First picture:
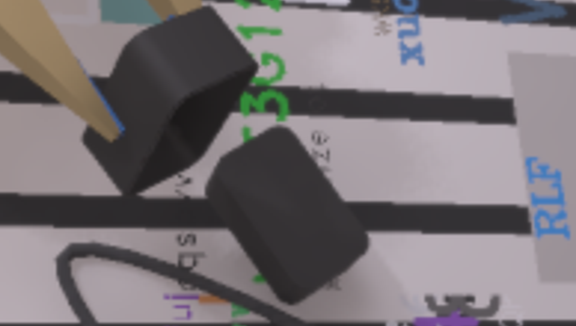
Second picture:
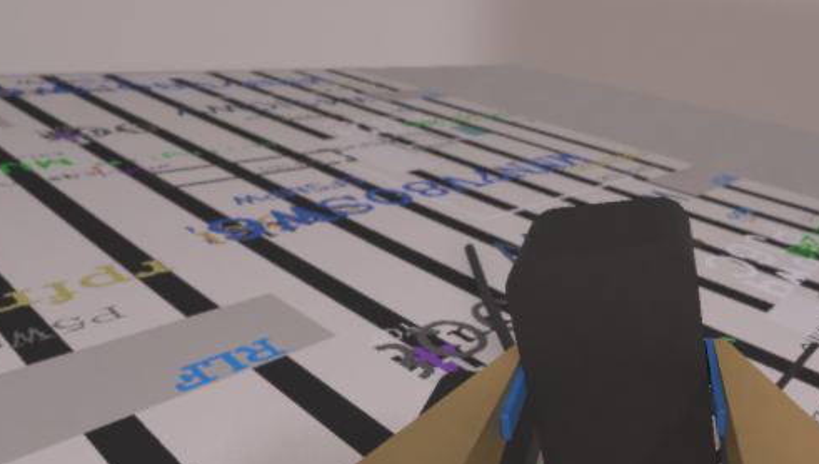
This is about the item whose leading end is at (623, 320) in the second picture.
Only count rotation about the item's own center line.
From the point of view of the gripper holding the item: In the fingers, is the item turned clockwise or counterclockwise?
counterclockwise
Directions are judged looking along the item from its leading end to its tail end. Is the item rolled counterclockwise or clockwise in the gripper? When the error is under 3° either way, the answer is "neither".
clockwise
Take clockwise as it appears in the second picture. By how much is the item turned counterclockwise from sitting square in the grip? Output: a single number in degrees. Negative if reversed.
5
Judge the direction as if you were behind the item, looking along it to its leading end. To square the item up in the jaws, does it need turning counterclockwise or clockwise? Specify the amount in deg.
5° clockwise
